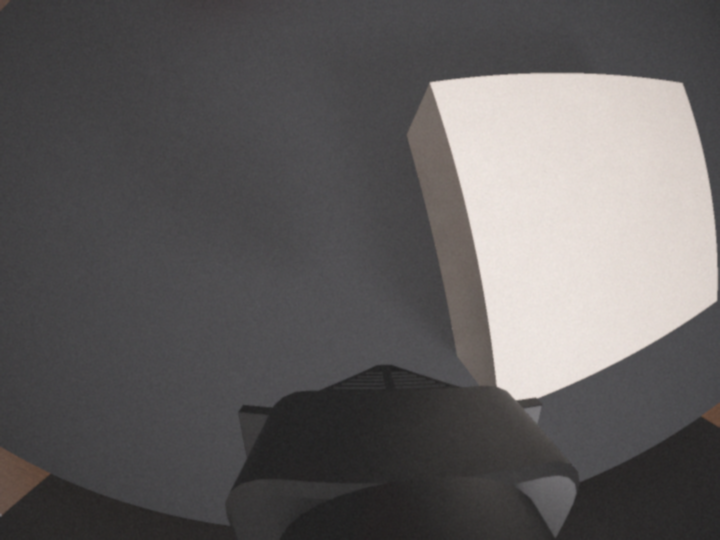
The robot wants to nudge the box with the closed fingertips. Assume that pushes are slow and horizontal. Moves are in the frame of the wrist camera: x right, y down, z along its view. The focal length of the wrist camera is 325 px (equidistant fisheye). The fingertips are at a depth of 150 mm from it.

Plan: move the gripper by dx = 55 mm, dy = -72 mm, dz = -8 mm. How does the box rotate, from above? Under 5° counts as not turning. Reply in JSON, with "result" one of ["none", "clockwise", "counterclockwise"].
{"result": "clockwise"}
